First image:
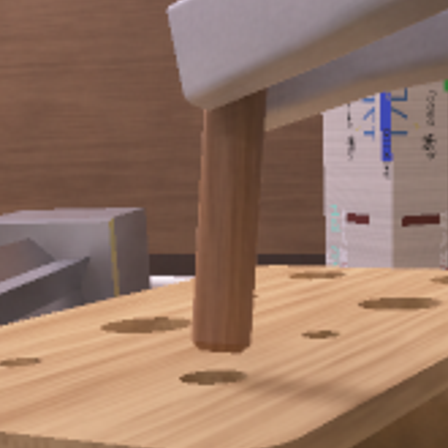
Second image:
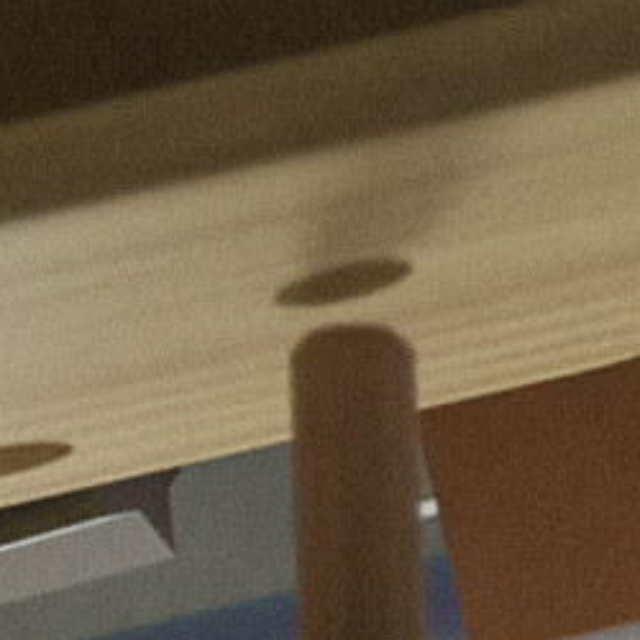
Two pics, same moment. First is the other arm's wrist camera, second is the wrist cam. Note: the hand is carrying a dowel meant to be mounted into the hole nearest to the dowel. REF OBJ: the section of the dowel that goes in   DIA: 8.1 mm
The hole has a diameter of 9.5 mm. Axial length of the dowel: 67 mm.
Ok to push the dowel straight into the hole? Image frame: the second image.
Not yet. Tilt the dowel's rear end 11° right, pivoting on its tip. Move the dowel 1.1 mm to the far side. Then guide it straight in.
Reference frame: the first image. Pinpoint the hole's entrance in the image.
[213, 377]
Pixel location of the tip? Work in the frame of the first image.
[220, 351]
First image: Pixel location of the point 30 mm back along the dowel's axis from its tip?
[234, 123]
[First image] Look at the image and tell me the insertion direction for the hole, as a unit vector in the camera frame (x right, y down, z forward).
[0.03, 0.96, 0.29]
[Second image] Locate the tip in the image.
[351, 333]
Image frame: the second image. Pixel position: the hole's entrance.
[343, 284]
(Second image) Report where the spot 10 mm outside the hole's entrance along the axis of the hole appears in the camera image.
[378, 433]
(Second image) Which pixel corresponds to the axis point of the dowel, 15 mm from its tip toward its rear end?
[359, 567]
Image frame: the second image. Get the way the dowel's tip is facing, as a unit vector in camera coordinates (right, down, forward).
[-0.03, -1.00, 0.05]
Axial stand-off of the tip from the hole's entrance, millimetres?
3.5 mm
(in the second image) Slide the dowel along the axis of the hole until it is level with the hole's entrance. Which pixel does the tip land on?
[339, 281]
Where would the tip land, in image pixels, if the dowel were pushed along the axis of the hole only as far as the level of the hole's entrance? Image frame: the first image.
[221, 377]
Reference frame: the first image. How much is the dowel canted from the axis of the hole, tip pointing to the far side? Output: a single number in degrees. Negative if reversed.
-9
